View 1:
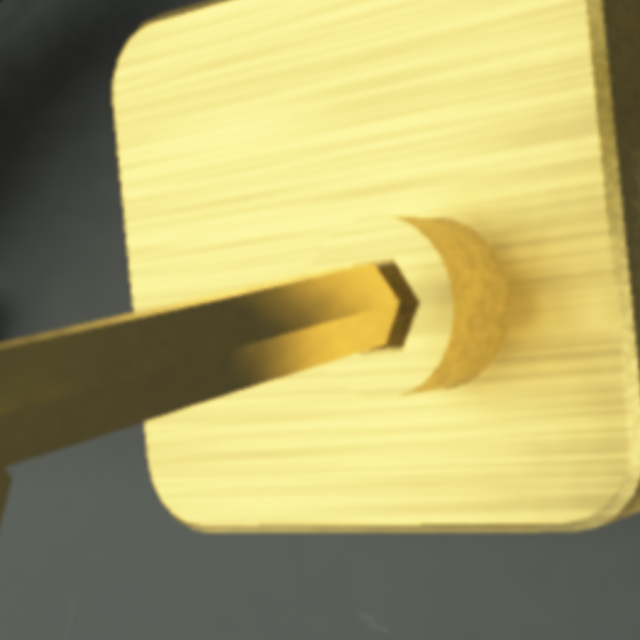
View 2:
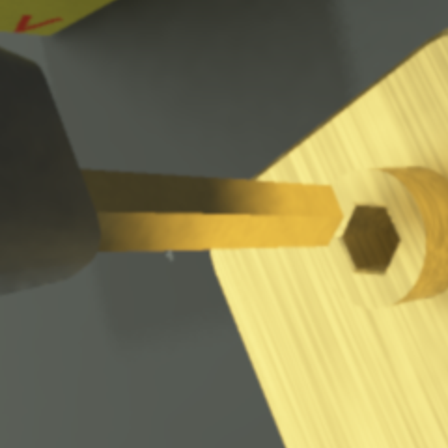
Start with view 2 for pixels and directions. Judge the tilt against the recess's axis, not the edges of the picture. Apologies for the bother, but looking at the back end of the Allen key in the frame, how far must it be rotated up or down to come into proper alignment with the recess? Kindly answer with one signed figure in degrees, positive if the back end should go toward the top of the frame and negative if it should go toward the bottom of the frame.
-4°
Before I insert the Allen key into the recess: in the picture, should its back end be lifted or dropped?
Dropped
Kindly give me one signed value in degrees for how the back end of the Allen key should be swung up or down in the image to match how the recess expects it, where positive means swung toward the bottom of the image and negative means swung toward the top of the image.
+4°
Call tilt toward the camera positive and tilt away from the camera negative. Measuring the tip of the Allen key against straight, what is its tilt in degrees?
-6°
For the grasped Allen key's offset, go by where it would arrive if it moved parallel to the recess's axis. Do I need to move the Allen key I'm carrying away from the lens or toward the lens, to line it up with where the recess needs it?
I need to move it toward the lens.
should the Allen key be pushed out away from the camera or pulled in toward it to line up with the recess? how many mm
pulled in toward the camera, 1.2 mm
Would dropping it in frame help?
Yes
